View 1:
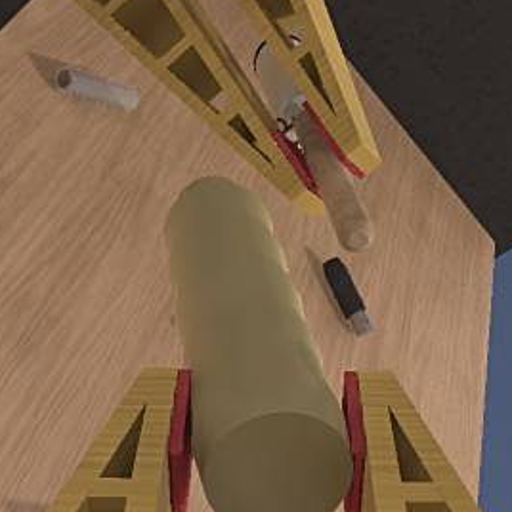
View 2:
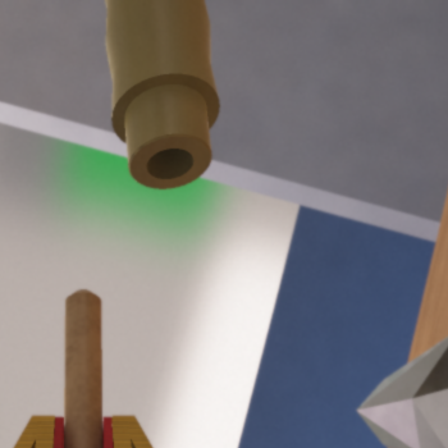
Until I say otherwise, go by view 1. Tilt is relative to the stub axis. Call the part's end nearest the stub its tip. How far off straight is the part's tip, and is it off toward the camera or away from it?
5°, away from the camera
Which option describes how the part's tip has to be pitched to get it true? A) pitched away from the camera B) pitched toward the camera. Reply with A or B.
B
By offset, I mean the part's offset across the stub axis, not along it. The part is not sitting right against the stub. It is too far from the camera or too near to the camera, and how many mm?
Too near to the camera, by 19 mm.
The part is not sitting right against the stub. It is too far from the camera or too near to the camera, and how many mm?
Too near to the camera, by 19 mm.
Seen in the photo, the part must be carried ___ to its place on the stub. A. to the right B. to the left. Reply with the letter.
A
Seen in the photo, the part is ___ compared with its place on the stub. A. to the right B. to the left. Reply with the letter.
B
